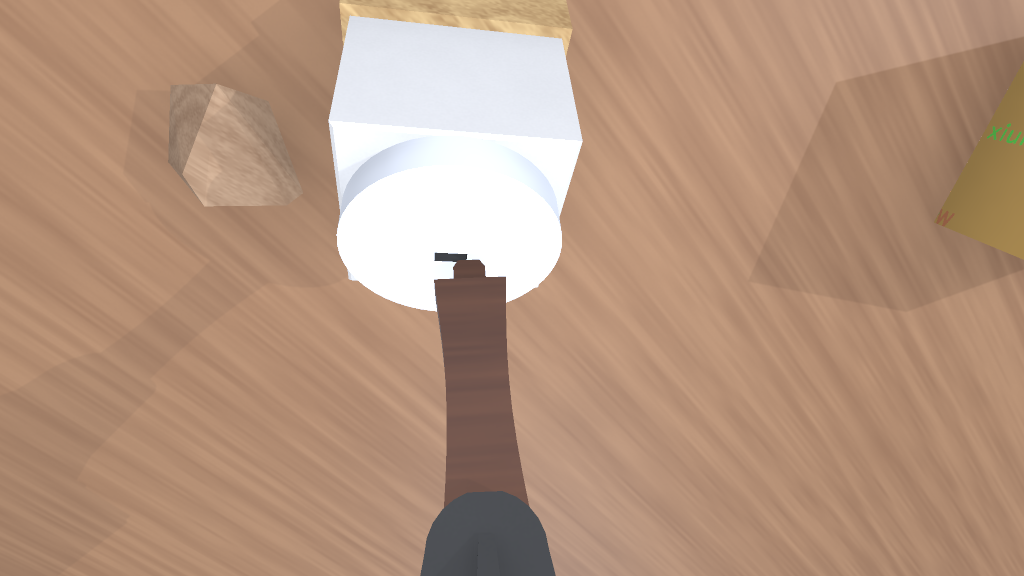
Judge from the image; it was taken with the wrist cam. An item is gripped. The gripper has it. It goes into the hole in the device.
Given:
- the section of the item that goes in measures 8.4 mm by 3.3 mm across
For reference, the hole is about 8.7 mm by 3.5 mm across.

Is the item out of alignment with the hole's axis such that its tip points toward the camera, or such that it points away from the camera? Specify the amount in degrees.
0 degrees
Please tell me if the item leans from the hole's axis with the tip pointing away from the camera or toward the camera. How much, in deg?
0 degrees
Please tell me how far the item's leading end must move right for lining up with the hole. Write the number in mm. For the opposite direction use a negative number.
-4.8
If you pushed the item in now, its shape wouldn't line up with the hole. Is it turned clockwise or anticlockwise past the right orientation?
It's turned anticlockwise past it.
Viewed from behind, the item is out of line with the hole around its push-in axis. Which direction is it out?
Counterclockwise
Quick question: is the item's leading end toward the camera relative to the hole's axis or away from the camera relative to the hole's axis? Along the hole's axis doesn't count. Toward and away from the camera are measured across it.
Away
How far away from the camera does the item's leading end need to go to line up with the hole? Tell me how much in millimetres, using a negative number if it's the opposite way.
-1.8
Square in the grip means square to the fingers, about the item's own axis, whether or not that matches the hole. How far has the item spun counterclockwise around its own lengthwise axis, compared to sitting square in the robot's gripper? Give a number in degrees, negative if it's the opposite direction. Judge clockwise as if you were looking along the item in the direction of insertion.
0
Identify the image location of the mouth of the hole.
(450, 257)
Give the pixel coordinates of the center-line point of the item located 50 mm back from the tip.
(480, 439)
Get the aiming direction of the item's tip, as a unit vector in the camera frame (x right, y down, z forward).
[-0.10, -0.81, 0.58]
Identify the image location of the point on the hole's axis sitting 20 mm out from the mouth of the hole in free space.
(450, 319)
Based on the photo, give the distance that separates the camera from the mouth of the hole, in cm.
15.6 cm
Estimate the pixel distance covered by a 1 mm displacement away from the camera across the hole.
2.4
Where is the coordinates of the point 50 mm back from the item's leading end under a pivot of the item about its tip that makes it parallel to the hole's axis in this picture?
(471, 439)
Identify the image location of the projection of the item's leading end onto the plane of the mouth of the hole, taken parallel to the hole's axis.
(468, 261)
